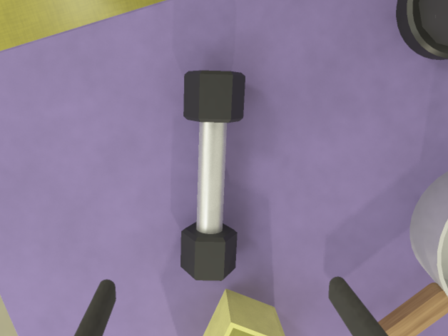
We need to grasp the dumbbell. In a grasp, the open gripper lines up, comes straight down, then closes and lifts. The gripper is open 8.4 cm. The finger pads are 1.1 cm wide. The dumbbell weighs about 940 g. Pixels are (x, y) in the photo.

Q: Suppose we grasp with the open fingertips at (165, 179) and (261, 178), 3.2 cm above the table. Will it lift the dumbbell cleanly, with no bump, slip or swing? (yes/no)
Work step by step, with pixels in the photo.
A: Way in: clear.
The fingers overlap it by 0.3 cm from their tips.
They meet a corner or a slope.
That's too steep for friction to hold.
Answer: no
